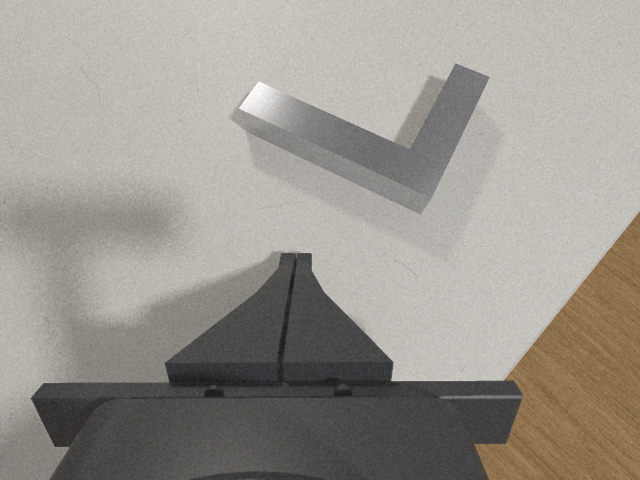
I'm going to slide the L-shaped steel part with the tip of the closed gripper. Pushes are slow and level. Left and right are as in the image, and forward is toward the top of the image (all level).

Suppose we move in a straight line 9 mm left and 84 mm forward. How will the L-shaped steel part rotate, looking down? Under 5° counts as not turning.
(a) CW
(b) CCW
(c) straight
a

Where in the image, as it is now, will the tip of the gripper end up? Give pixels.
[283, 121]
